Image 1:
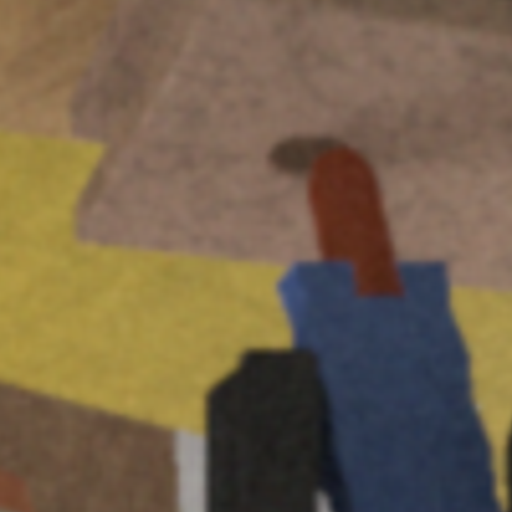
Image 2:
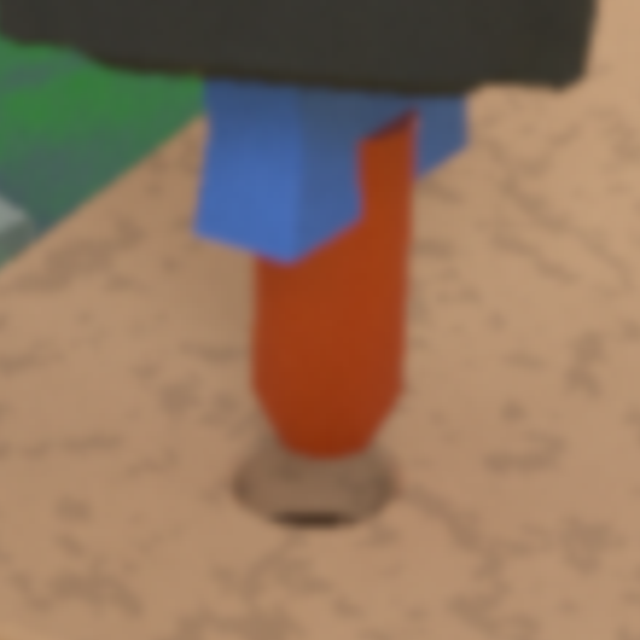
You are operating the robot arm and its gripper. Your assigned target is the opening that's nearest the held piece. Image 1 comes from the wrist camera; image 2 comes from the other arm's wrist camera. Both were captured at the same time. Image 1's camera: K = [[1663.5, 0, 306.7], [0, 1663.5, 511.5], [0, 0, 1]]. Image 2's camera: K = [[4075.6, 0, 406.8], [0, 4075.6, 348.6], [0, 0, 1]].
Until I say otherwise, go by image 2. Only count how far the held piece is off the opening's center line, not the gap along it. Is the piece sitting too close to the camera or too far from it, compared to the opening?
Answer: Too far

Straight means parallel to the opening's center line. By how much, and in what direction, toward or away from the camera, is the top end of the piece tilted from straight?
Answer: 7° away from the camera
